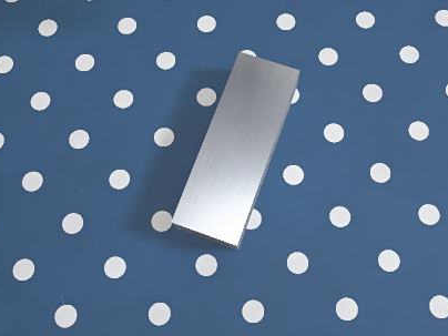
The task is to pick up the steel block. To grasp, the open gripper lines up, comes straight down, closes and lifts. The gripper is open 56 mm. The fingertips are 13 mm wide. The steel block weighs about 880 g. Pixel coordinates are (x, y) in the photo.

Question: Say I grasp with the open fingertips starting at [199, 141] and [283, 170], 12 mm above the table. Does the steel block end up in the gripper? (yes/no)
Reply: yes
